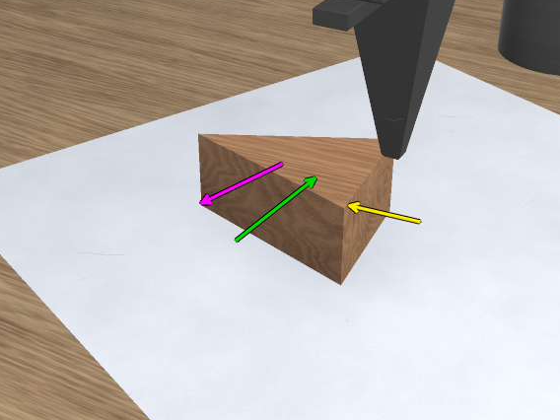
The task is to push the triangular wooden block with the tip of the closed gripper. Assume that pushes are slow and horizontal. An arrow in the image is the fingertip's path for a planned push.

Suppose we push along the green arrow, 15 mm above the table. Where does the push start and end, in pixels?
From [236, 239] to [314, 178]

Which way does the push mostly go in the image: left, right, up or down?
right

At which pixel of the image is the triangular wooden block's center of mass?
[310, 195]

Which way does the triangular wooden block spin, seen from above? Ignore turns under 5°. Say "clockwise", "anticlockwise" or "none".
clockwise
